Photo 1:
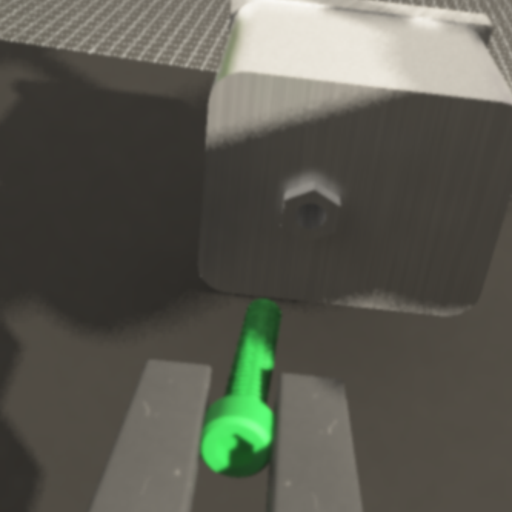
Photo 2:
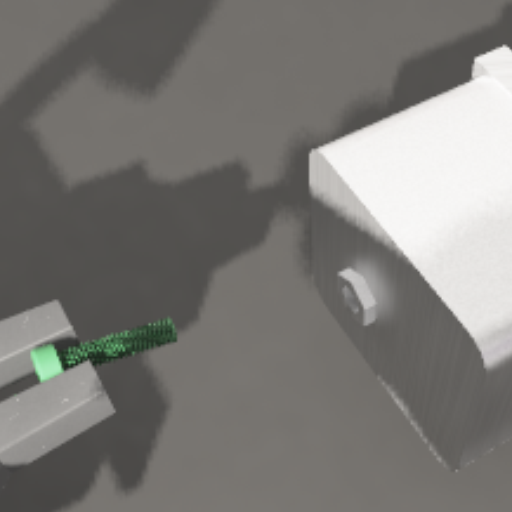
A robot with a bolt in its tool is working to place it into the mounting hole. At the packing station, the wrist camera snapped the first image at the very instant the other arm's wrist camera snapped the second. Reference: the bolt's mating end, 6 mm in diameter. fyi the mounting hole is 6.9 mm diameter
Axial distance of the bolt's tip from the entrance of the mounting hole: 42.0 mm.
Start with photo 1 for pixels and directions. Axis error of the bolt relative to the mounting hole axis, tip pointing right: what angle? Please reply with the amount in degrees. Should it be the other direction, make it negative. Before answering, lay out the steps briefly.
Tip at [263, 313]
30 mm back along its center line: [234, 451]
If it were straight, that would be at [247, 482]
The difference has a component of 14.1 px left
At about 8.05 px/mm, that's 14.1 / 8.05 = 1.8 mm
Its rear end leans asin(1.8 / 30) = 3° that way, so its tip points right
Answer: +3

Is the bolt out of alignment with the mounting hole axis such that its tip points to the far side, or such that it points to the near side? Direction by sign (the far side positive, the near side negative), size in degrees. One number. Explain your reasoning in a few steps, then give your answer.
Tip at [263, 313]
30 mm back along its center line: [234, 451]
If it were straight, that would be at [247, 482]
The difference has a component of 27.1 px to the near side
At about 5.32 px/mm, that's 27.1 / 5.32 = 5.1 mm
Its rear end leans asin(5.1 / 30) = 10° that way, so its tip points to the far side
Answer: +10

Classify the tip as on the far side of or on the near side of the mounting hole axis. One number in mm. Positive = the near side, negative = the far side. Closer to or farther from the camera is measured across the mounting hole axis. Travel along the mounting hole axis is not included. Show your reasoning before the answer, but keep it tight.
Photo 1: tip at [263, 313], mounting hole at [310, 216]
Photo 2: tip at [172, 329], mounting hole at [350, 300]
Let g be the gap along the axis, d the offset away from photo 1's camera, and s the offset to the right in photo 1
s ≈ -7.8 mm
In photo 1 it looks 15.9 mm out along the axis: 0.58 g + 0.82 d + 0.03 s = 15.9
In photo 2 it looks 38.7 mm out along the axis: 0.95 g + 0.26 d - 0.18 s = 38.7
Solving: g = 42.0 mm, d = -10.0 mm
Answer: +10.0
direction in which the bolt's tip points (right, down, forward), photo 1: [0.07, -0.29, 0.95]
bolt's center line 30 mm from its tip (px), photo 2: [37, 370]
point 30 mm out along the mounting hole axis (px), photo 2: [241, 354]
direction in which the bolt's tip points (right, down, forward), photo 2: [0.88, -0.30, 0.38]
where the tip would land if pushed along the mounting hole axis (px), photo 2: [332, 252]
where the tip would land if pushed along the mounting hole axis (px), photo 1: [276, 177]
